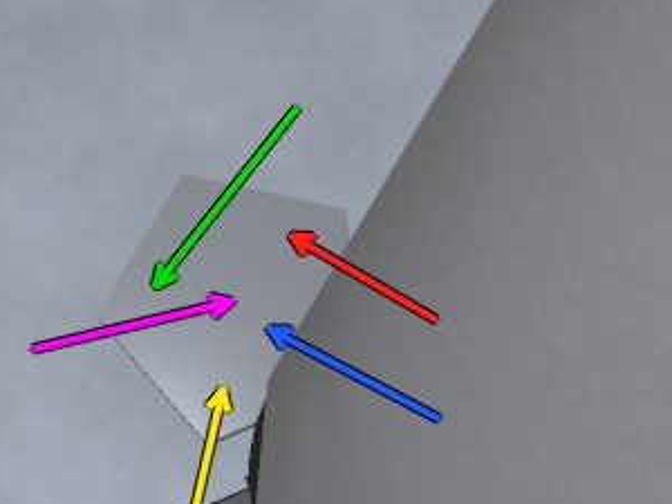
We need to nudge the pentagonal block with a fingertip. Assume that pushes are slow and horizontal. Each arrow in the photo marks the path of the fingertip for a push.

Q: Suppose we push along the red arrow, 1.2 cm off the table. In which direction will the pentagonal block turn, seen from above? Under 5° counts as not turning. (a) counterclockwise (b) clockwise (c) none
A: a
